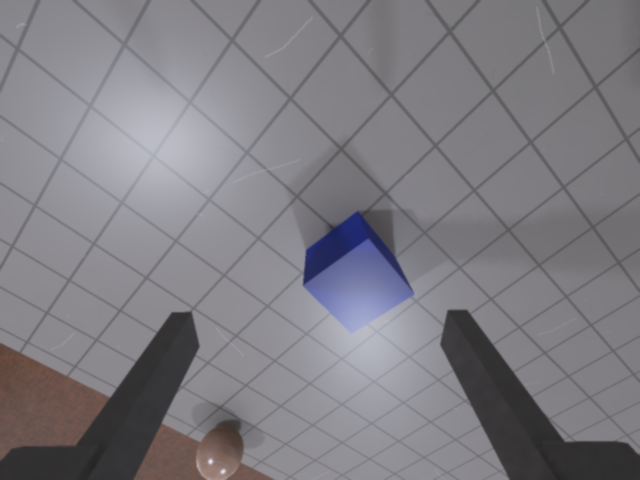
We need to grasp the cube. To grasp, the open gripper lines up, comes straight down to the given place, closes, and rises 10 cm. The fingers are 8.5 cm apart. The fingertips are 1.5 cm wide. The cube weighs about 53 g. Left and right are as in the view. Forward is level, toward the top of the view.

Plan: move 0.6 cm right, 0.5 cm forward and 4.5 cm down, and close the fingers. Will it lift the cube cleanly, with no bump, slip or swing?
No.

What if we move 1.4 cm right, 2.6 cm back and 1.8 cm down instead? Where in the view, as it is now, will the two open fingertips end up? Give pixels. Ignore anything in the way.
(255, 345) and (447, 343)

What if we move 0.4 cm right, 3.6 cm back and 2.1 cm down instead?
(237, 357) and (419, 355)

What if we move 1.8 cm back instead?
(206, 365) and (433, 363)

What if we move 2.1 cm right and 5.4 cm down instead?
(277, 254) and (441, 253)

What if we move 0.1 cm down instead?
(198, 325) and (440, 323)

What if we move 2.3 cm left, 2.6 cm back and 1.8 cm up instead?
(119, 426) and (379, 424)

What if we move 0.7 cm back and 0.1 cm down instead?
(201, 340) and (437, 338)
